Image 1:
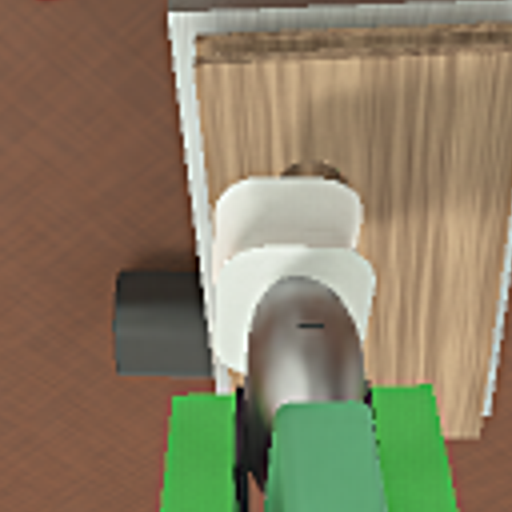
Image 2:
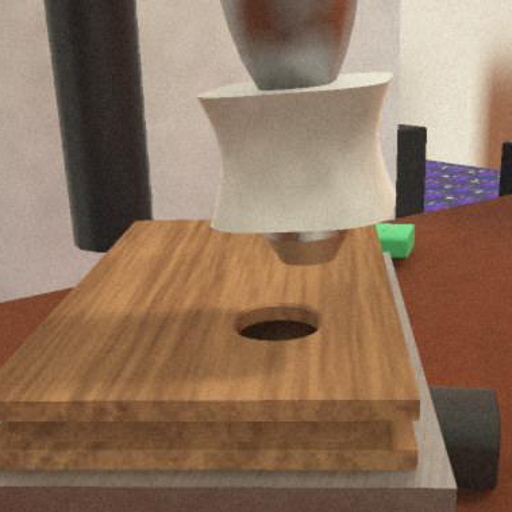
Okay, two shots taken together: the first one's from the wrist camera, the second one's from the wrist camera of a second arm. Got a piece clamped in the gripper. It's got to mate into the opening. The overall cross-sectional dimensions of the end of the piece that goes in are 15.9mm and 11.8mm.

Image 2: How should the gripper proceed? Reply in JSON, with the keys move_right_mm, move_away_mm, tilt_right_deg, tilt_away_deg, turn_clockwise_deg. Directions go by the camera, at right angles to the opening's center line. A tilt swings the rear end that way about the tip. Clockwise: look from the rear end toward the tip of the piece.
{"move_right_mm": -4.9, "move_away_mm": 5.6, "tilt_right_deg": 3, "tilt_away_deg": 0, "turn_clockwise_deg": -7}
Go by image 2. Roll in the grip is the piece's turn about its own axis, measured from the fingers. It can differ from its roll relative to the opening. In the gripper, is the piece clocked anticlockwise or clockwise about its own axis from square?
clockwise
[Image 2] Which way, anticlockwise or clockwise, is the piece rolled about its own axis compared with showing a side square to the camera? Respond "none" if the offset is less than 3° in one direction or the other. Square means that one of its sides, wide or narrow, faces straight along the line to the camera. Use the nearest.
clockwise
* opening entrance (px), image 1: [311, 199]
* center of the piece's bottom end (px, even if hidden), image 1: [282, 218]
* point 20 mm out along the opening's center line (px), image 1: [315, 275]
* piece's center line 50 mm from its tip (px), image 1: [308, 456]
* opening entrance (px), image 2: [277, 320]
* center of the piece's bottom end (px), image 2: [309, 255]
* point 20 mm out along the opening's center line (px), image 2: [273, 188]
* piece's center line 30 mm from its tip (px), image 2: [295, 24]
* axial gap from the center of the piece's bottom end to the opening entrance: 11.5 mm
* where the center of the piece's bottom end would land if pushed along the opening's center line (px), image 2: [310, 332]
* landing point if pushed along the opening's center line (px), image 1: [281, 176]
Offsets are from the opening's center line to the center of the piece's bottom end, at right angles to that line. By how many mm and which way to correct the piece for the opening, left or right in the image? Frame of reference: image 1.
5.1 mm right
